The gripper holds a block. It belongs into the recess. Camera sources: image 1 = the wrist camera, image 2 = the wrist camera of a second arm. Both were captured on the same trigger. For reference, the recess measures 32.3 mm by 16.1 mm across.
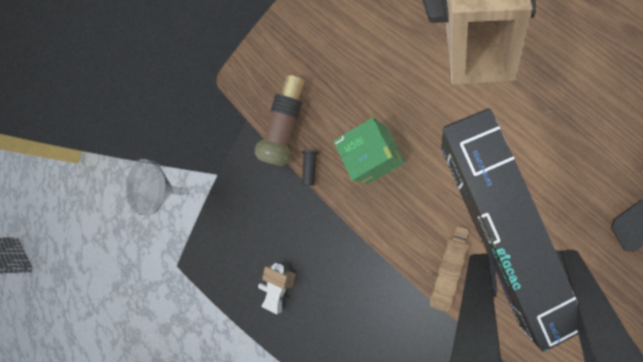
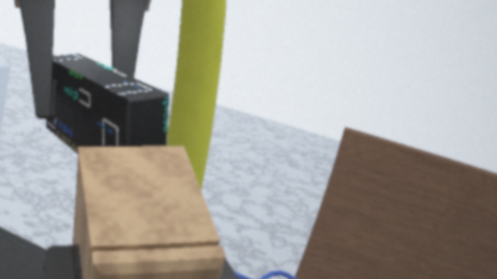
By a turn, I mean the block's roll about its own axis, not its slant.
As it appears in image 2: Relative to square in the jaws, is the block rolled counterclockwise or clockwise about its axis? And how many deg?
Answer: Counterclockwise, 1.9 degrees
